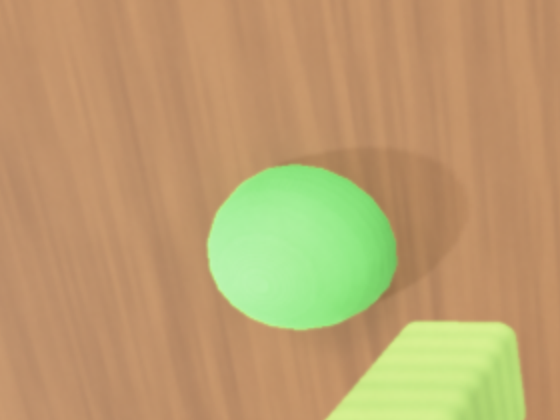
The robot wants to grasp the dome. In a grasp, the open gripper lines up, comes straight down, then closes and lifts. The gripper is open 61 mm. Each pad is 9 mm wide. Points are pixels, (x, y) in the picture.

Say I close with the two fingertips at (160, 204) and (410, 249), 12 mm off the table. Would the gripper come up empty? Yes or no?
Yes
